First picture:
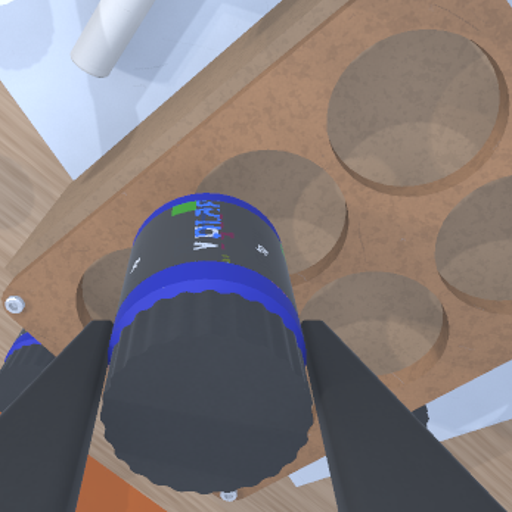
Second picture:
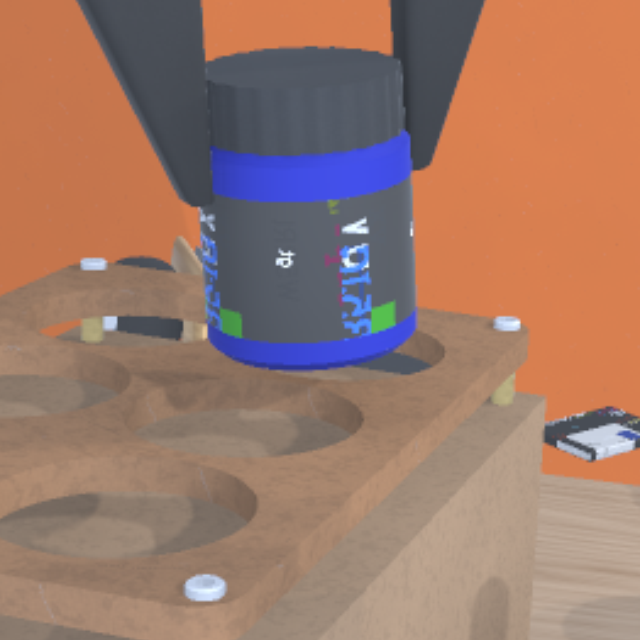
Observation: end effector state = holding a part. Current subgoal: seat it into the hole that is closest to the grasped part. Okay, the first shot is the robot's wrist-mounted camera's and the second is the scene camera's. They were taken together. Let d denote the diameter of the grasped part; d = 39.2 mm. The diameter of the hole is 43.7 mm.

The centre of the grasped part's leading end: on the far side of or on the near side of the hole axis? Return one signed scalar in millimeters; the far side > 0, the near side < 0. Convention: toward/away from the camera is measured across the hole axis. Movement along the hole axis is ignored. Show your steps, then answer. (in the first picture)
The first picture: leading end at (207, 257), hole at (267, 223)
The second picture: leading end at (313, 337), hole at (244, 415)
Let g be the gap along the axis, d the offset away from the first picture's camera, and s the offset to the right in the first picture
s ≈ -15.1 mm
In the first picture it looks 9.1 mm out along the axis: 0.48 g + 0.87 d + 0.09 s = 9.1
In the second picture it looks 15.0 mm out along the axis: 0.94 g + 0.31 d - 0.12 s = 15.0
Solving: g = 12.3 mm, d = 5.2 mm
Final answer: +5.2

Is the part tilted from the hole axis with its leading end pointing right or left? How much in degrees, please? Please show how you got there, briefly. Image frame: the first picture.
Leading end at (207, 257)
50 mm back along its center line: (207, 407)
If it were straight, that would be at (178, 407)
The difference has a component of 28.0 px right
At about 5.58 px/mm, that's 28.0 / 5.58 = 5.0 mm
Its tail end leans asin(5.0 / 50) = 6° that way, so its leading end points left
Final answer: 6° left
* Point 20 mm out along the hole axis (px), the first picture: (267, 263)
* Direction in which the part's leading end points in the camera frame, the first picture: [0.00, -0.38, 0.93]
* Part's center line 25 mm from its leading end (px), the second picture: (307, 212)
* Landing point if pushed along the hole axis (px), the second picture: (311, 398)
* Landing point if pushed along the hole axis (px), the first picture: (211, 233)

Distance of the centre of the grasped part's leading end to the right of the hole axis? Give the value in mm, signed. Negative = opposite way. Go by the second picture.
+12.2

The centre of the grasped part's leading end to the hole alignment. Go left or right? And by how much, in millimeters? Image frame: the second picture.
12.2 mm left
